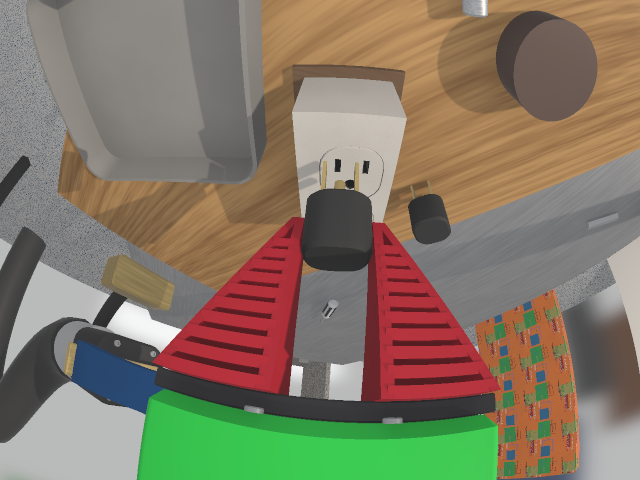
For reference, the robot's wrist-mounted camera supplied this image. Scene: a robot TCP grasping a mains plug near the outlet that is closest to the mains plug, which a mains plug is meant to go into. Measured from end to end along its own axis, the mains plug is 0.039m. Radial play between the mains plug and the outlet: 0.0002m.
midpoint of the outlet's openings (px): (351, 175)
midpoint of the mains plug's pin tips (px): (340, 174)
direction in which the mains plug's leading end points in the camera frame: [0.07, -0.90, 0.43]
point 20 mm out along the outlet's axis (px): (351, 206)
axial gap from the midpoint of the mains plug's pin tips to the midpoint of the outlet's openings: 8.6 mm
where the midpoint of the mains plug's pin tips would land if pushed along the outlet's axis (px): (340, 161)
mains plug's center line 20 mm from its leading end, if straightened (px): (339, 208)
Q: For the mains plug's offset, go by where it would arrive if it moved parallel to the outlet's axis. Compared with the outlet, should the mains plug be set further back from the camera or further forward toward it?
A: Further back
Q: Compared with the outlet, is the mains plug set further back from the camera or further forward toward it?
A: Further forward
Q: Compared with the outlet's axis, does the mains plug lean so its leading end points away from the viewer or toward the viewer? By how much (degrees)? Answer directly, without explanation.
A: 11° toward
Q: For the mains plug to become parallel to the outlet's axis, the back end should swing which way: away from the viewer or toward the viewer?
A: toward
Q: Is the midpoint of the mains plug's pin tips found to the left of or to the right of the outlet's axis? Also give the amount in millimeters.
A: 4.7 mm left
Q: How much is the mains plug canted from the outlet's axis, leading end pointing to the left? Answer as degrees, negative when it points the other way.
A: -1
